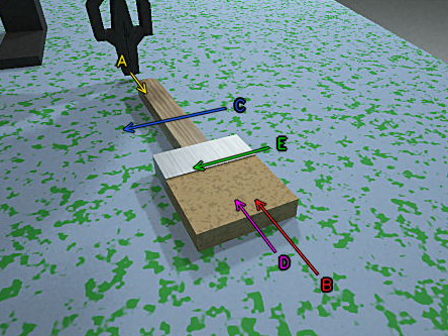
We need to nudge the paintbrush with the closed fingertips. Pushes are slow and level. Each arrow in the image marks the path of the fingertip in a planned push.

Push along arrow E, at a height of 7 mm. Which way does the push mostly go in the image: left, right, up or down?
left

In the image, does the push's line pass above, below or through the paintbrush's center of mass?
Below it

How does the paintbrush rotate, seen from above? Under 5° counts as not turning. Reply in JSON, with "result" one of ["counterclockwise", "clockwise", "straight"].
{"result": "clockwise"}
